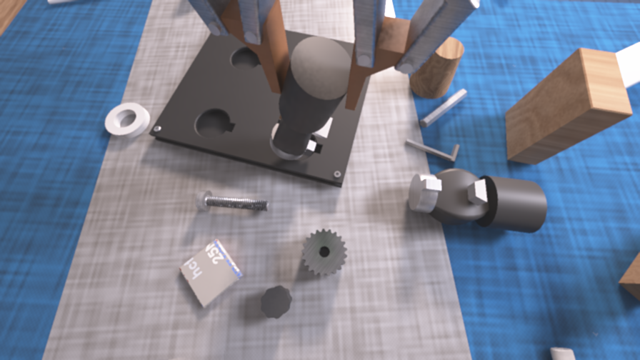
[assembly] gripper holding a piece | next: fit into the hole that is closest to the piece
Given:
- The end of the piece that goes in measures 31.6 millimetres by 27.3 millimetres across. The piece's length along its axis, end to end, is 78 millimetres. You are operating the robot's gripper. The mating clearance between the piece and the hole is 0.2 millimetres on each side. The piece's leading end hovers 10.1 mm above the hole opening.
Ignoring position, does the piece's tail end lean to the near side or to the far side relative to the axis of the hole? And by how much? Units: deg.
6° to the near side
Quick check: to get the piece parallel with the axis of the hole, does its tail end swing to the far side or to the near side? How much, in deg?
6° to the far side
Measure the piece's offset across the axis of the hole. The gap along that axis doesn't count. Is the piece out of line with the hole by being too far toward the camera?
Yes
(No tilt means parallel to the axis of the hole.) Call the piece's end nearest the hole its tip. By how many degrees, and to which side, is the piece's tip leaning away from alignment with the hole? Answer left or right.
19 degrees, left
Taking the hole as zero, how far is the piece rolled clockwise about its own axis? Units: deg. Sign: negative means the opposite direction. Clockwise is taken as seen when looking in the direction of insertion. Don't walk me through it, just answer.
0
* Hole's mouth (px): (298, 143)
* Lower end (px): (288, 143)
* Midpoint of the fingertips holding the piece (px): (317, 88)
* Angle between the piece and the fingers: 20°
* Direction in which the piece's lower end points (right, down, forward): [-0.33, 0.32, 0.89]
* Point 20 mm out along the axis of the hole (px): (295, 129)
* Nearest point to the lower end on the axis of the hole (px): (297, 137)
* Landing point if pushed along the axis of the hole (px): (290, 150)
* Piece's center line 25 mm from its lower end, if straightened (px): (283, 124)
